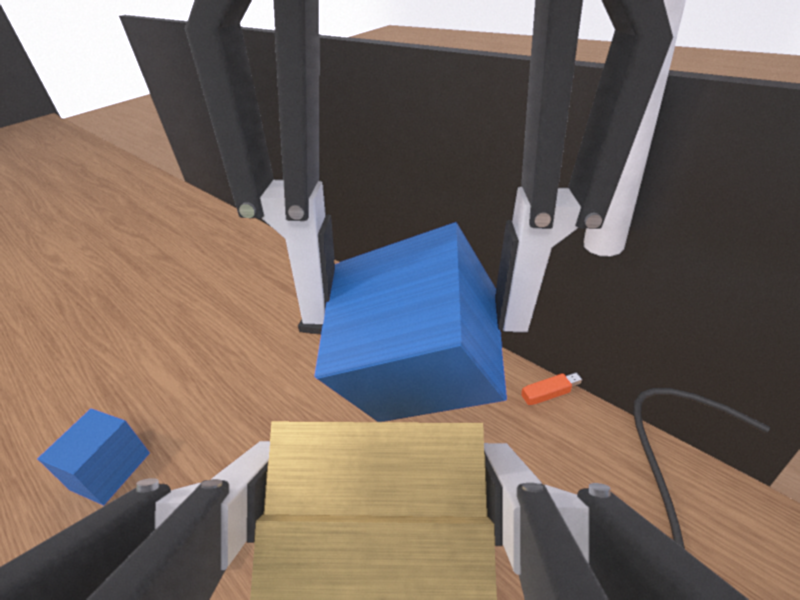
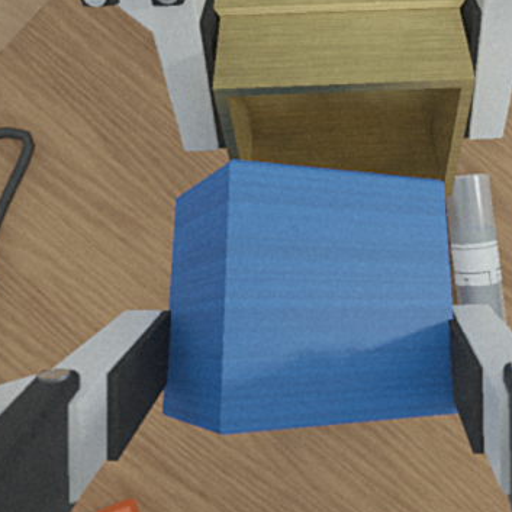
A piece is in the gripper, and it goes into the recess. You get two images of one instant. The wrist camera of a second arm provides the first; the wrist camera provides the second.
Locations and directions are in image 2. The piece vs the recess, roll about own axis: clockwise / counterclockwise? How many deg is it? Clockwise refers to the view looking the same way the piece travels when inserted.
clockwise, 27.6 degrees
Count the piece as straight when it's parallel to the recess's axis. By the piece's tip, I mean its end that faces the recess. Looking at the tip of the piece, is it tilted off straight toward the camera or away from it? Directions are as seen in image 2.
Toward
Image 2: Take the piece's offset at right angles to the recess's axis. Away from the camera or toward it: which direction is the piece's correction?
Toward the camera.
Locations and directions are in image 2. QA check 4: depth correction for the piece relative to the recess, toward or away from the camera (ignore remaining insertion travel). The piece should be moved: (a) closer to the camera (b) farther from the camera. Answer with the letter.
a
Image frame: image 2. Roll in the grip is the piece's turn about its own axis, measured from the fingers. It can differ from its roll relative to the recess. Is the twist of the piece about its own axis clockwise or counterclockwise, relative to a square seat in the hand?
clockwise
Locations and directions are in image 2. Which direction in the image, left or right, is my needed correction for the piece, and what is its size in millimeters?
Right, 10 mm
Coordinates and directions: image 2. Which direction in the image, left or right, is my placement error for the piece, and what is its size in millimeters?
Left, 10 mm
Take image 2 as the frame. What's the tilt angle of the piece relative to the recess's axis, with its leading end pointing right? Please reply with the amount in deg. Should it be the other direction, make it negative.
1.3
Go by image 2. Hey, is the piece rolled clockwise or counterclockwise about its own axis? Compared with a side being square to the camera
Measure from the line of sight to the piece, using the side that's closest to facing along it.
clockwise
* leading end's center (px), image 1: (413, 390)
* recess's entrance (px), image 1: (381, 422)
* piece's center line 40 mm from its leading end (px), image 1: (415, 291)
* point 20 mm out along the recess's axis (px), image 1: (382, 359)
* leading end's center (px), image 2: (305, 188)
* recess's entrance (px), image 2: (345, 148)
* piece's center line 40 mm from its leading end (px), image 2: (305, 375)
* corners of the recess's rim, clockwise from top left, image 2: (226, 96), (461, 87), (442, 191), (248, 200)
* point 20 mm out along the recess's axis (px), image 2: (349, 221)
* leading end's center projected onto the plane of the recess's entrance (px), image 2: (304, 152)
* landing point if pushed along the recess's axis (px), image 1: (413, 423)
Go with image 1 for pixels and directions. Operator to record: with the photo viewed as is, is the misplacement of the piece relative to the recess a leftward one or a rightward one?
Rightward
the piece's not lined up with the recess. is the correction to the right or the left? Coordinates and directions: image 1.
to the left
